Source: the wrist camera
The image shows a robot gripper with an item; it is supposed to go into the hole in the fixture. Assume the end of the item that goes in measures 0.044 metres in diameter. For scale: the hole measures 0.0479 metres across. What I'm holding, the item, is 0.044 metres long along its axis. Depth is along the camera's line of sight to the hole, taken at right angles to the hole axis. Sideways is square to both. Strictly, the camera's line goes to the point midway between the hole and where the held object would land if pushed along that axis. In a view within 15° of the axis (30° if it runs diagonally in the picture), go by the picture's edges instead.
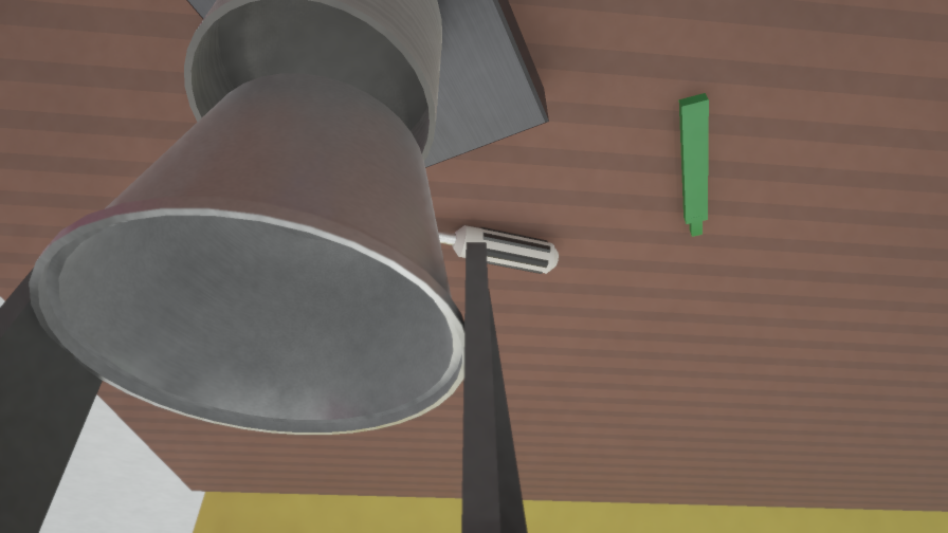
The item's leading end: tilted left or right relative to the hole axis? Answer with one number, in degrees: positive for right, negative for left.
0

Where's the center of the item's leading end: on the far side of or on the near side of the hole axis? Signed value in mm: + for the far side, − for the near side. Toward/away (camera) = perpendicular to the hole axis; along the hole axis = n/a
5.9

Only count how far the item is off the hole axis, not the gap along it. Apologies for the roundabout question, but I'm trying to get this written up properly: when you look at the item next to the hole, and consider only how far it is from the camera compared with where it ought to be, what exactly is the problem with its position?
It's too far from the camera
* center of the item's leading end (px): (319, 169)
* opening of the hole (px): (314, 115)
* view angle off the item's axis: 42°
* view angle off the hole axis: 37°
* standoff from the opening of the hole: 9.1 mm
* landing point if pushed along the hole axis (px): (327, 142)
